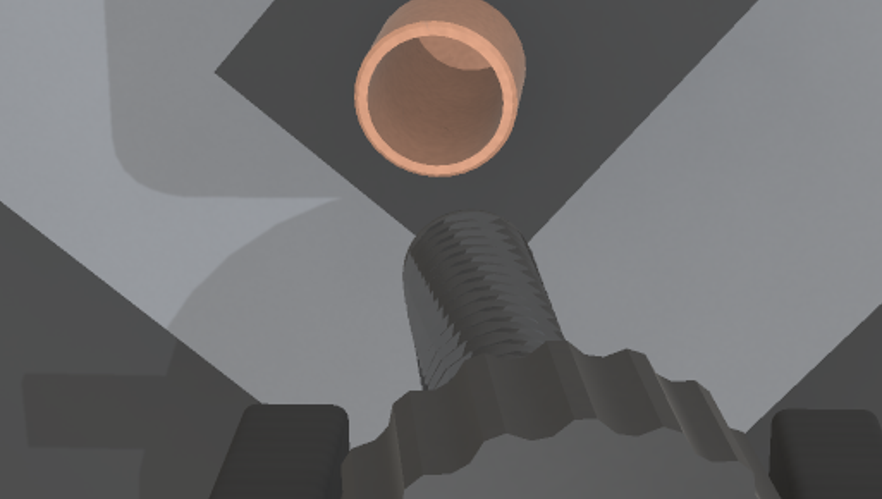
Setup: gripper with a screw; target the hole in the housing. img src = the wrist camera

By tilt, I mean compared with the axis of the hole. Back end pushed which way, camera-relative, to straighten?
Away from the camera.

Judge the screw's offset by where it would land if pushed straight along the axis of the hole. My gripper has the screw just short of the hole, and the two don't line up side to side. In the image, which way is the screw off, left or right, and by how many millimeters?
Right, 7 mm

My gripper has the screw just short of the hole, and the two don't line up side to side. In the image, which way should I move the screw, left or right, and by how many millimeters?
Left, 7 mm

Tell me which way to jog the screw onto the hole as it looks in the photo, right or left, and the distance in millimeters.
Left, 7 millimeters

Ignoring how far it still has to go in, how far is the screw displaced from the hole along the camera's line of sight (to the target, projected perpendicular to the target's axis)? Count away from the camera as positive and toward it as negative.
+11 mm

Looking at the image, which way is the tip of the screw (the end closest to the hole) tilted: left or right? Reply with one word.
left

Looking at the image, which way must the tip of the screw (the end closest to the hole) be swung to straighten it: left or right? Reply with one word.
right
